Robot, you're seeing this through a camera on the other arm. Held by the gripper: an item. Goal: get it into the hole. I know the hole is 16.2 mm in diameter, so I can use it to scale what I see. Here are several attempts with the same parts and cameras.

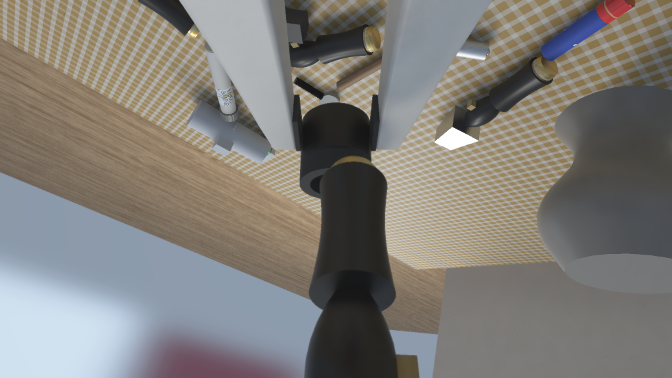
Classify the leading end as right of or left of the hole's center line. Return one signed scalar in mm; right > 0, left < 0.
5
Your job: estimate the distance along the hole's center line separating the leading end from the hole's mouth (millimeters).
3 mm

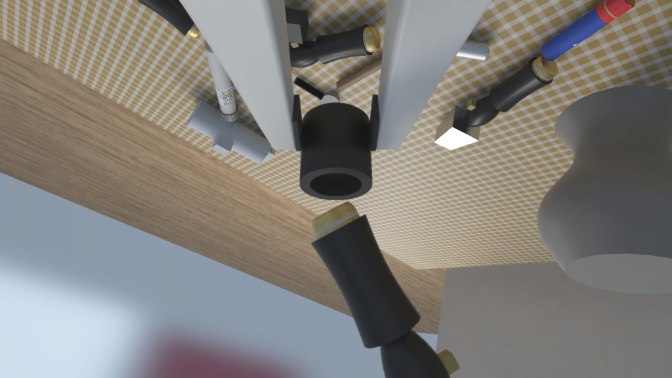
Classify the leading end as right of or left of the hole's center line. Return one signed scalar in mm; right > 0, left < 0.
-2
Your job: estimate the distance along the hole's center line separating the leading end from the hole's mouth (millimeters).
10 mm

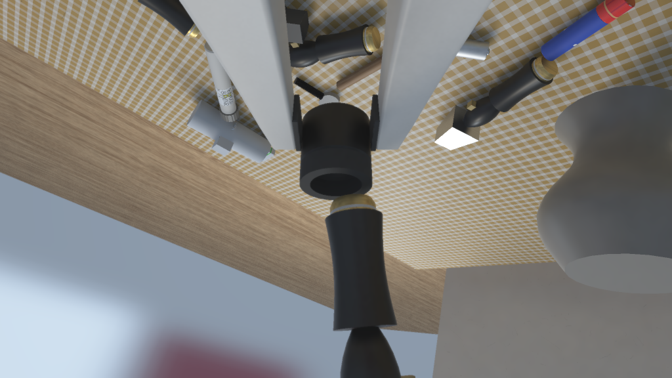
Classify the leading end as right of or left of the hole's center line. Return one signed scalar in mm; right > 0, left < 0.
5
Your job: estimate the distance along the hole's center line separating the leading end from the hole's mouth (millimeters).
4 mm

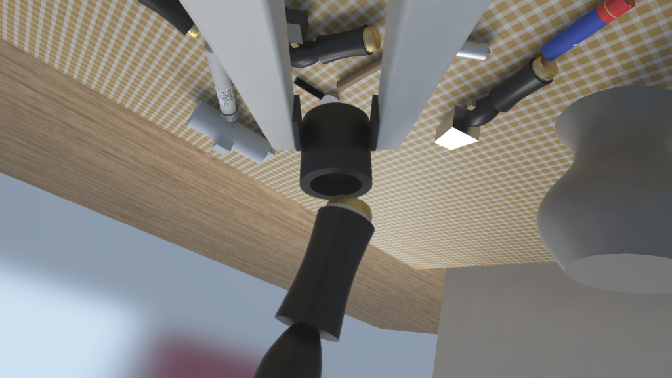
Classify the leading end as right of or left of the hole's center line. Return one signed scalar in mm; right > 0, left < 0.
5
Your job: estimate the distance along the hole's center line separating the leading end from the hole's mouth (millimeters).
7 mm

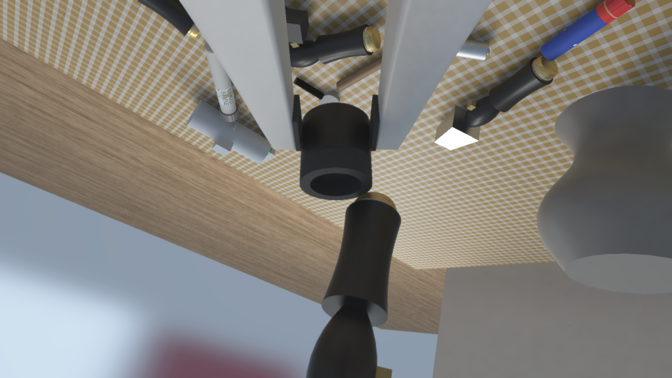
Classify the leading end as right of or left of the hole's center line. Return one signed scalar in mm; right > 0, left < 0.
13
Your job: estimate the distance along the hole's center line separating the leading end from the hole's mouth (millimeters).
2 mm

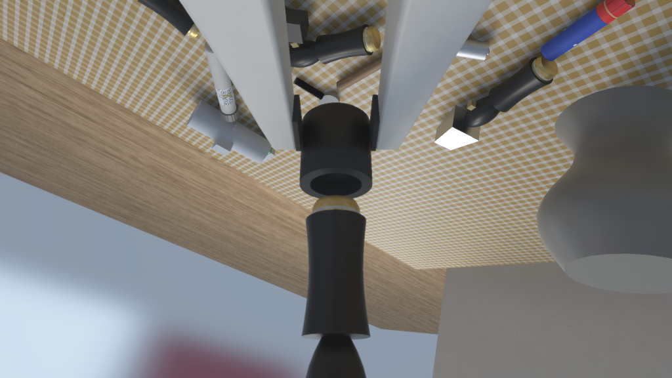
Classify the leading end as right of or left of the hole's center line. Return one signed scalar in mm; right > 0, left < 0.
0
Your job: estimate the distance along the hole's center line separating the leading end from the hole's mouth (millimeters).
6 mm

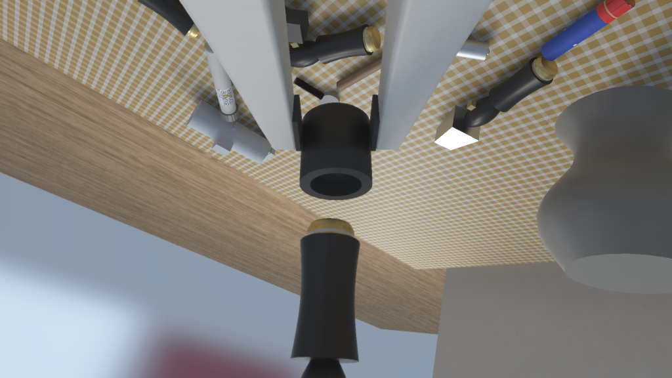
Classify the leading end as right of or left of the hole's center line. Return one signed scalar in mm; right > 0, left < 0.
-2
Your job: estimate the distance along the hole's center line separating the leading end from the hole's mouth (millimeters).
12 mm

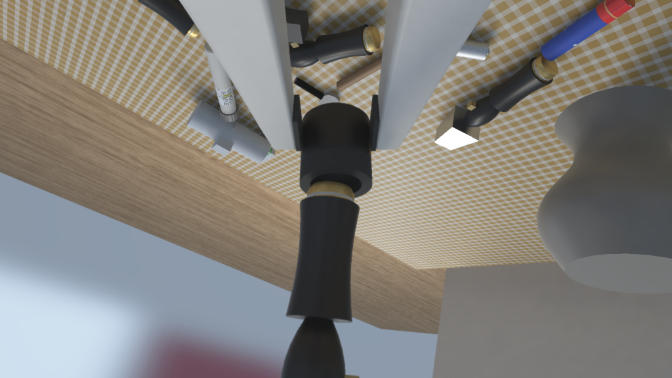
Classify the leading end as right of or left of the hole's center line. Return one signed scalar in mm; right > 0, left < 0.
-1
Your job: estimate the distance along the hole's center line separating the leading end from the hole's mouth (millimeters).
2 mm
